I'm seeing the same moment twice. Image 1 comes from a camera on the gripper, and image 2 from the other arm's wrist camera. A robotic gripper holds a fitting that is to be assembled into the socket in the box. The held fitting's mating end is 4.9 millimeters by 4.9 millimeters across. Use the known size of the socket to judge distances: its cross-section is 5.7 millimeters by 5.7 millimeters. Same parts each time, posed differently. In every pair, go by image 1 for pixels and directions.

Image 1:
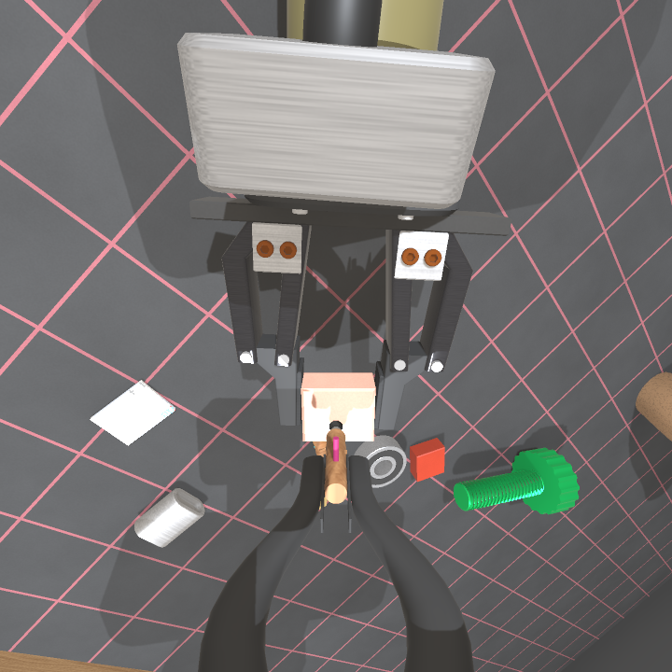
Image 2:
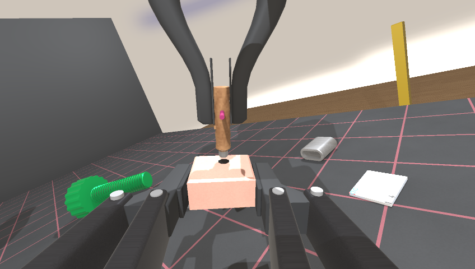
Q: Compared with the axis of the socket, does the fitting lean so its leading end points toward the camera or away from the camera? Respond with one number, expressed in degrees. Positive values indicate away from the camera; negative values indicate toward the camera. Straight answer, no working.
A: 0

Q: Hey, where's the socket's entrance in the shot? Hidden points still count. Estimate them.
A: (336, 426)

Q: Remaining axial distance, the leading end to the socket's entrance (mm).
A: 3.1 mm

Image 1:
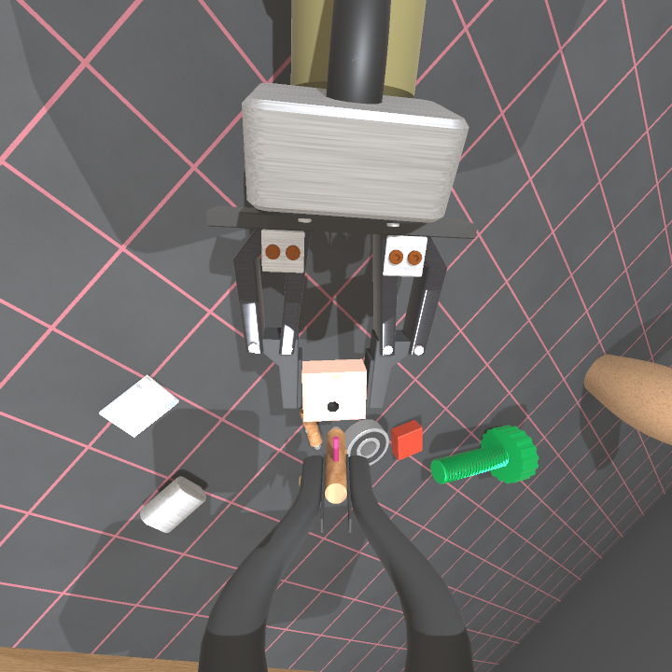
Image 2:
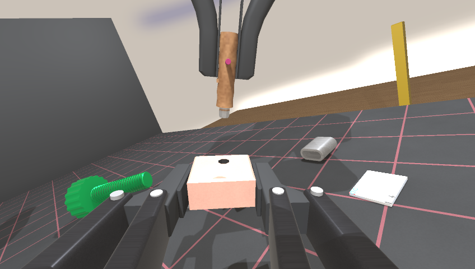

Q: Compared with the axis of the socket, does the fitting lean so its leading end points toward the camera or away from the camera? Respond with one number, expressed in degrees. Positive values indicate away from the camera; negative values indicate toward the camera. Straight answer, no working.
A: 1

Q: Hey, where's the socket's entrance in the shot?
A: (332, 406)

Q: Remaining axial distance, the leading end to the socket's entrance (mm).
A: 25.6 mm

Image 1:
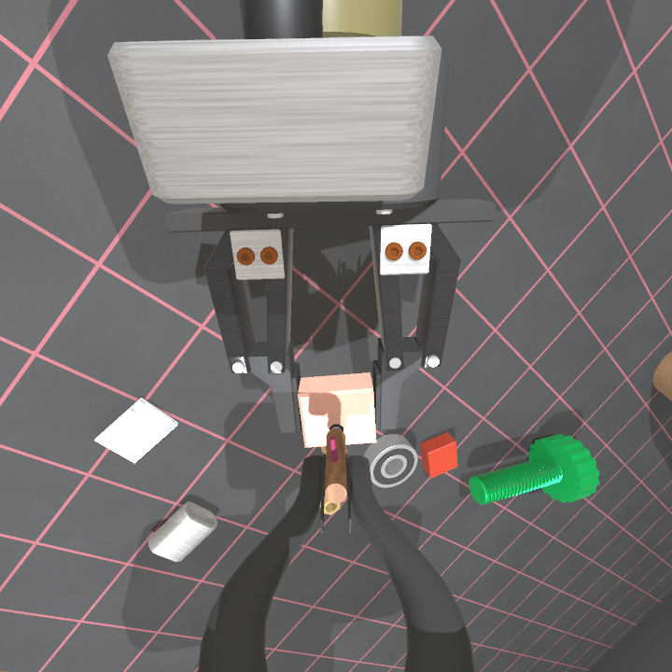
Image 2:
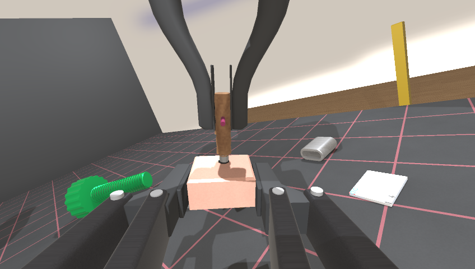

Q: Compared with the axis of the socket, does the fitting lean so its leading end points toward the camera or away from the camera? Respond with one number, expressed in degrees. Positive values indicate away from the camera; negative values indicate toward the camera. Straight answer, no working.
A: 0

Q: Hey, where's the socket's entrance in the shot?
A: (336, 430)

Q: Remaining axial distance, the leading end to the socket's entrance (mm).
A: 0.2 mm
